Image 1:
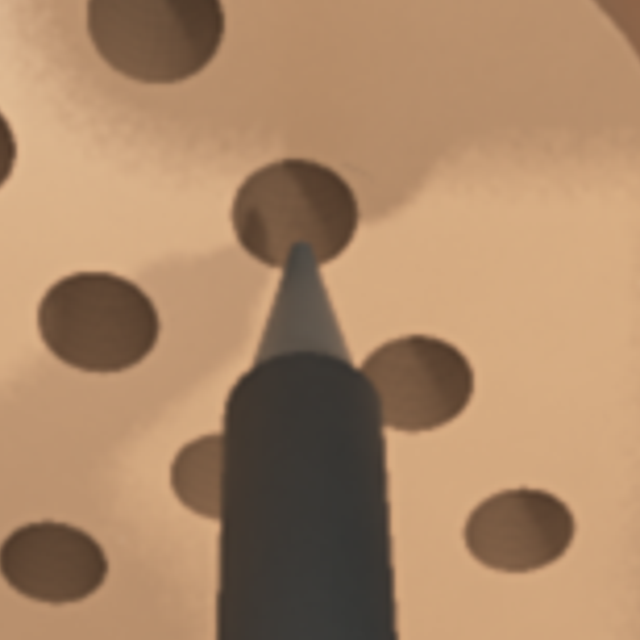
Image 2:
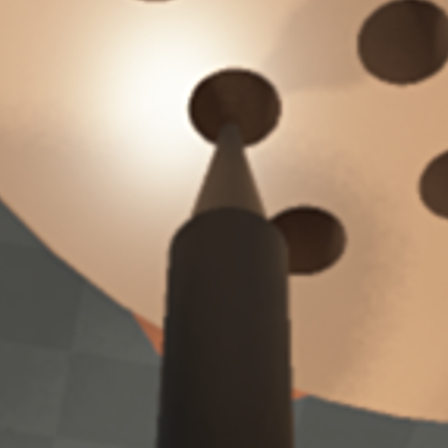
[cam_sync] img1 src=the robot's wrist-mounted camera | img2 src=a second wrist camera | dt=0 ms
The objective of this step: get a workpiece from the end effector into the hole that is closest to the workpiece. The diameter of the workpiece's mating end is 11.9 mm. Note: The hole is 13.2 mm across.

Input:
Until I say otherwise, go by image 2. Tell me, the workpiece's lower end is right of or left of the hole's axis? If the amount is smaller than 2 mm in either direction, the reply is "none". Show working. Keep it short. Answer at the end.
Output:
Tip at (229, 131), hole at (234, 109)
Gap along the axis ≈ 6.1 mm
Pushed straight in, it lands at (229, 106)
Its miss has a component of 4.5 px left
Scale that way ≈ 7.23 px/mm
Offset = 4.5 / 7.23 = 0.6 mm
So: none
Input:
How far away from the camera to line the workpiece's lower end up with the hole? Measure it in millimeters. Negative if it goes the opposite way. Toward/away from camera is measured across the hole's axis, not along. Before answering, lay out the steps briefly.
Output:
Image 2: tip at (229, 131), hole at (234, 109)
Image 1: tip at (301, 251), hole at (294, 216)
Let g be the gap along the axis, d the offset away from image 2's camera, and s the offset to the right in image 2
s ≈ -0.6 mm
In image 2 it looks 2.9 mm out along the axis: 0.53 g + 0.85 d = 2.9
In image 1 it looks 3.5 mm out along the axis: 0.52 g - 0.84 d + 0.13 s = 3.5
Solving: g = 6.2 mm, d = -0.4 mm
So: 0.4
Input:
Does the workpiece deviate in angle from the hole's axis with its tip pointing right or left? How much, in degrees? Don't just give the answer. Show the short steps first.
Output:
Tip at (229, 131)
50 mm back along its center line: (226, 382)
If it were straight, that would be at (231, 383)
The difference has a component of 5.4 px left
At about 9.09 px/mm, that's 5.4 / 9.09 = 0.6 mm
Its tail end leans asin(0.6 / 50) = 1° that way, so its tip points right
So: 1° right
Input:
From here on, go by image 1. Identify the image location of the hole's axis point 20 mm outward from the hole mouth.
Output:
(293, 328)
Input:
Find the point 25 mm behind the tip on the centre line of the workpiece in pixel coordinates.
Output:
(303, 401)
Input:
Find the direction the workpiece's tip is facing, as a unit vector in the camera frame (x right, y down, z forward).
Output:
[-0.01, -0.69, 0.72]
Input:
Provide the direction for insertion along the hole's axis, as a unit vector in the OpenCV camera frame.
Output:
[0.00, -0.69, 0.72]
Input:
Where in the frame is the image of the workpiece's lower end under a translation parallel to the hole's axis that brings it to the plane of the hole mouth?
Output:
(301, 219)
